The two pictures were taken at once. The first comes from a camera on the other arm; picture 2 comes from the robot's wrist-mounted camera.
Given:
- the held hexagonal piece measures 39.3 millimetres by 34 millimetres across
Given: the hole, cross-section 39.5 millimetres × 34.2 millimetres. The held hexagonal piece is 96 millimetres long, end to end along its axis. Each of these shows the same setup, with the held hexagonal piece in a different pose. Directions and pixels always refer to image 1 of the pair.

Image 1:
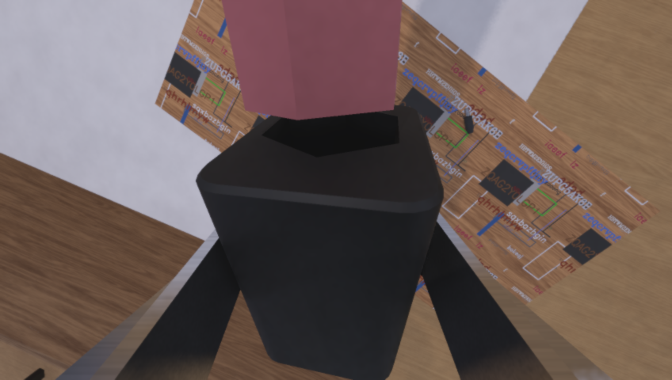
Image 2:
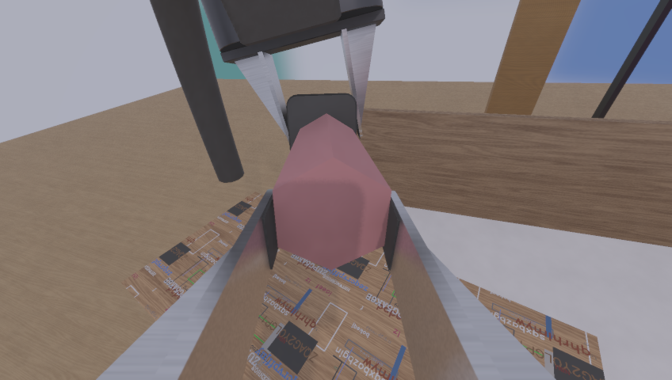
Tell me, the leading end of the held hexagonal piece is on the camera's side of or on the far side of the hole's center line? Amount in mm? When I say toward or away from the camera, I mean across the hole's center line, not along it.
Camera's side, 2 mm
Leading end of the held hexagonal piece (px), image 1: (325, 103)
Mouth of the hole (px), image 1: (334, 125)
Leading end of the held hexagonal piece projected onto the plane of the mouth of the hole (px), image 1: (326, 127)

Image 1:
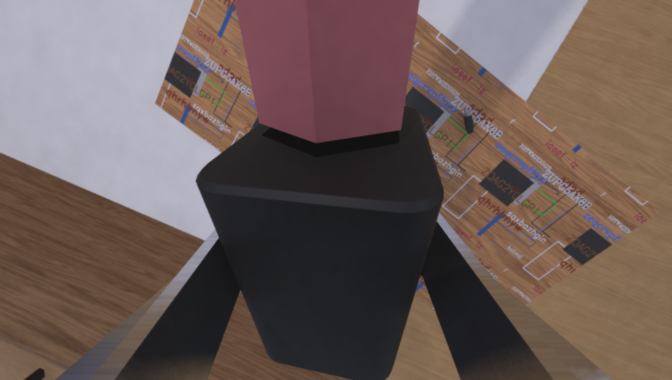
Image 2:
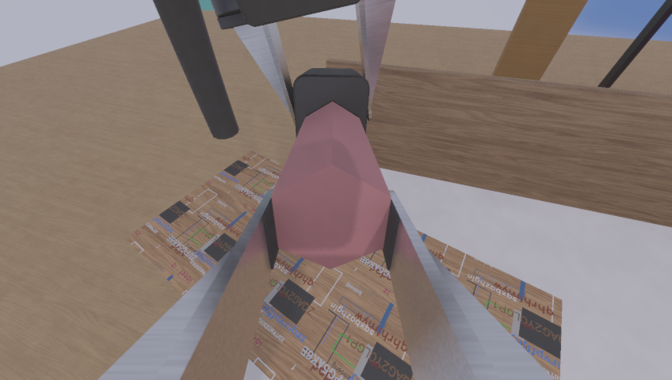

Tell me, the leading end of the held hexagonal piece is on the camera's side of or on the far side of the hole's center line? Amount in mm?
0 mm
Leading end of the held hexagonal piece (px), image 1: (334, 113)
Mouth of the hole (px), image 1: (334, 125)
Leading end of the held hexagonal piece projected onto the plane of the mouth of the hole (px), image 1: (334, 125)
